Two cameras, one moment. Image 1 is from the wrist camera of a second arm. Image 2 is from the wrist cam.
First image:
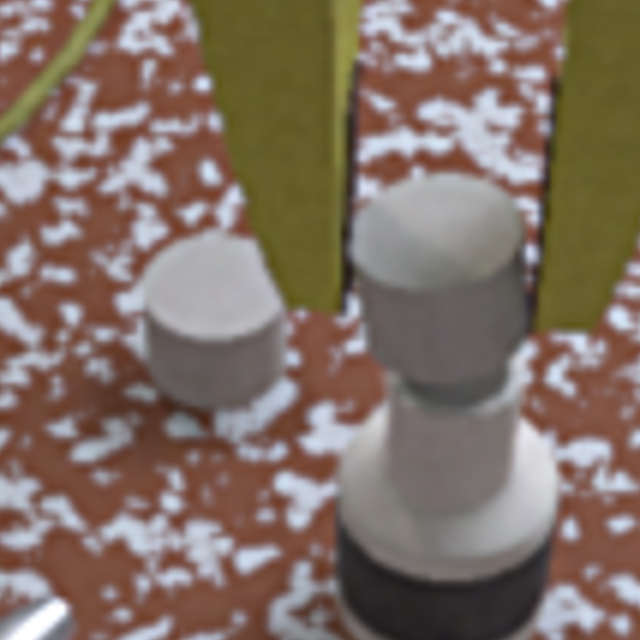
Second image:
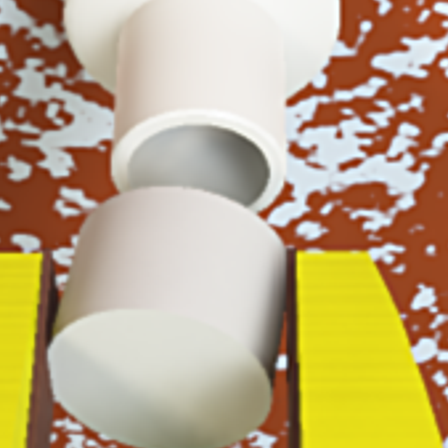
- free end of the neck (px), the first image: (455, 367)
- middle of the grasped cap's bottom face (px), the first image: (447, 326)
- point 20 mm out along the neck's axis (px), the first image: (464, 243)
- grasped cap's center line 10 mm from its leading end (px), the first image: (439, 259)
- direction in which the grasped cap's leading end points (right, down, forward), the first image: [0.11, 0.66, 0.74]
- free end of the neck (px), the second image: (198, 173)
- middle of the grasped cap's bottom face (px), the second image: (184, 261)
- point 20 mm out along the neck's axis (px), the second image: (194, 350)
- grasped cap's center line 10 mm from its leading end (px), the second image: (165, 346)
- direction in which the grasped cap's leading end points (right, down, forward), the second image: [0.15, -0.76, 0.63]
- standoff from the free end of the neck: 0.87 cm
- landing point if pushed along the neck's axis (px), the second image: (186, 187)
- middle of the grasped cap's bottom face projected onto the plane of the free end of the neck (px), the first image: (444, 378)
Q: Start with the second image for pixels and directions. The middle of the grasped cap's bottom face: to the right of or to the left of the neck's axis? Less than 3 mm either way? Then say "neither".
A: neither
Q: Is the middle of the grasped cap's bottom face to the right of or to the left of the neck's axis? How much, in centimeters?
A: 0.11 cm left
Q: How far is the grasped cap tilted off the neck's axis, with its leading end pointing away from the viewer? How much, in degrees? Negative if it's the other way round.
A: +3
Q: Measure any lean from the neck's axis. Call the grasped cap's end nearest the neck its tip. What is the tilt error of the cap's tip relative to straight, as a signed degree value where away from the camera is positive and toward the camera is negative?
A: +3°
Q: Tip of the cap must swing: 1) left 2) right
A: 1
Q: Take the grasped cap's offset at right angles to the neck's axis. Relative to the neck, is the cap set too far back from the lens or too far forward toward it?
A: Too far back from the lens, 2.0 mm.
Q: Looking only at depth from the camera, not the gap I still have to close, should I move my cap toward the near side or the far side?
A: Toward the near side.
